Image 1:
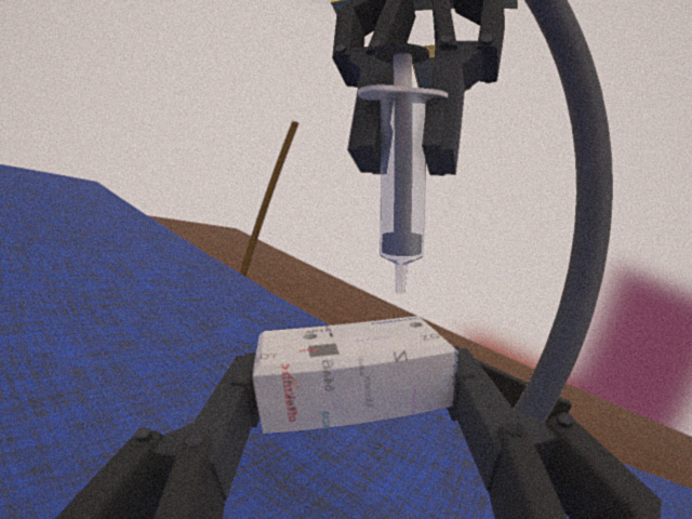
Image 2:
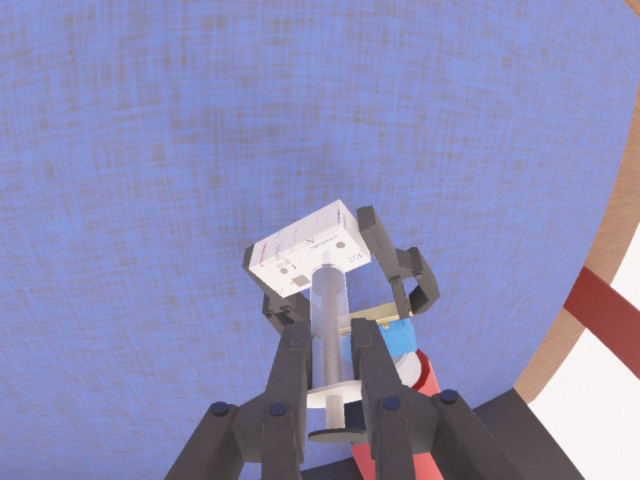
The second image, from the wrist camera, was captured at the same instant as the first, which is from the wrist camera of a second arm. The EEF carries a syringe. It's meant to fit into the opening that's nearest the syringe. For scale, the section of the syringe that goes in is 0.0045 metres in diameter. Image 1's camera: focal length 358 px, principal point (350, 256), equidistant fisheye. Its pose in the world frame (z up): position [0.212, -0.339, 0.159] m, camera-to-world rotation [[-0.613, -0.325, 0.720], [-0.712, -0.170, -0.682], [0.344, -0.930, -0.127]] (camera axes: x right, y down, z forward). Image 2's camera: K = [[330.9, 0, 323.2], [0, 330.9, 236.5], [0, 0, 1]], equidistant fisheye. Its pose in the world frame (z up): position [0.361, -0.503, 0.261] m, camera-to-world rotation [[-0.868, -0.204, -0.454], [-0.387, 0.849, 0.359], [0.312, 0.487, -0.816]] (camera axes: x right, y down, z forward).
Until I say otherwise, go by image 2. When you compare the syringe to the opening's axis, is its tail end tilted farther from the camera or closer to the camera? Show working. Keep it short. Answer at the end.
Tip at (326, 252)
50 mm back along its center line: (331, 348)
If it were straight, that would be at (323, 346)
The difference has a component of 2.0 px farther from the camera
At about 1.26 px/mm, that's 2.0 / 1.26 = 1.6 mm
Its tail end leans asin(1.6 / 50) = 2° that way, so its tip points closer to the camera
Answer: farther
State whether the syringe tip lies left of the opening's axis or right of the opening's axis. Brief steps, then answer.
Tip at (326, 252), opening at (340, 245)
Gap along the axis ≈ 10.1 mm
Pushed straight in, it lands at (326, 238)
Its miss has a component of 13.8 px left
Scale that way ≈ 2.0 px/mm
Offset = 13.8 / 2.0 = 6.9 mm
Answer: left
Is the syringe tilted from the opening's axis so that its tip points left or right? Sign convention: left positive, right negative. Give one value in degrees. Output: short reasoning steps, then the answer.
Tip at (326, 252)
50 mm back along its center line: (331, 348)
If it were straight, that would be at (323, 346)
The difference has a component of 8.0 px right
At about 2.66 px/mm, that's 8.0 / 2.66 = 3.0 mm
Its tail end leans asin(3.0 / 50) = 3° that way, so its tip points left
Answer: 3
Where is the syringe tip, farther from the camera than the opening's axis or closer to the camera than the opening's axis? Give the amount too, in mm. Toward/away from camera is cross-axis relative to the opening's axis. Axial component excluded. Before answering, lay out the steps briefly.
Image 2: tip at (326, 252), opening at (340, 245)
Image 1: tip at (400, 292), opening at (415, 324)
Let g be the gap along the axis, d the offset away from image 2's camera, and s the offset to the right in image 2
s ≈ -6.9 mm
In image 2 it looks 3.4 mm out along the axis: 0.69 g + 0.72 d + 0.02 s = 3.4
In image 1 it looks 11.6 mm out along the axis: 0.93 g - 0.35 d - 0.08 s = 11.6
Solving: g = 10.1 mm, d = -4.8 mm
Answer: 4.8 mm closer
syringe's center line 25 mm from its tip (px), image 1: (402, 222)
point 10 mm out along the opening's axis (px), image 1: (415, 297)
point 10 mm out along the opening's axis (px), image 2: (340, 259)
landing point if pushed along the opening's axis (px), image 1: (400, 318)
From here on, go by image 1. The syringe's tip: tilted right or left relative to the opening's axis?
left
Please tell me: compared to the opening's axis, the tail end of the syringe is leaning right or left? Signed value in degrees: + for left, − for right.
-3
